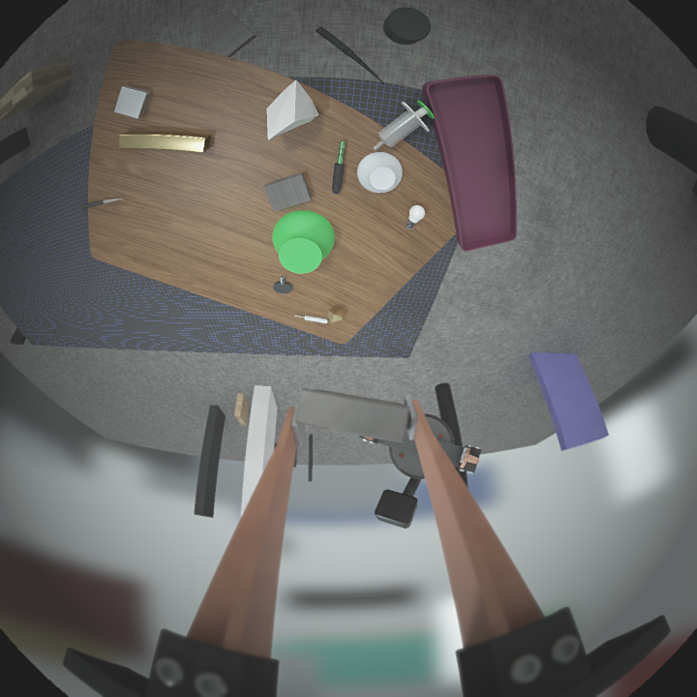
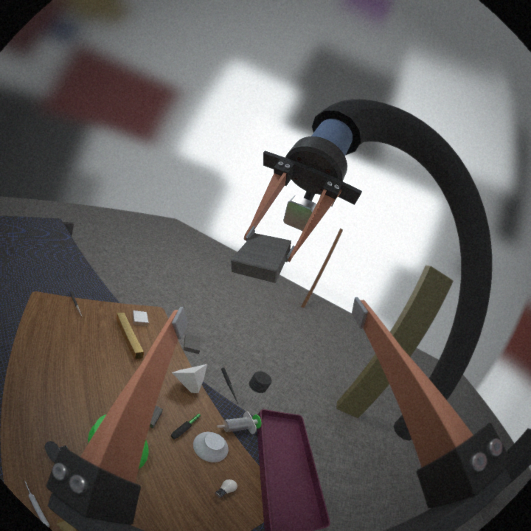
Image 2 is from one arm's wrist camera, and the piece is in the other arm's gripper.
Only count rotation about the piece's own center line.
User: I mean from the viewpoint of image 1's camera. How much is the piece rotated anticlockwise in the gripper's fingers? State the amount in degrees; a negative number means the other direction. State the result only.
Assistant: -13

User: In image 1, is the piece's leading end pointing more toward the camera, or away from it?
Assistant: away

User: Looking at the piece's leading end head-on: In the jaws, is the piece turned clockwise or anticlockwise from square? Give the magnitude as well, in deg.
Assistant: anticlockwise, 13°

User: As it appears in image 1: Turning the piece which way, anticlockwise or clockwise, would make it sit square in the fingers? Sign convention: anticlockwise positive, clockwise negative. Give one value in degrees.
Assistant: 13
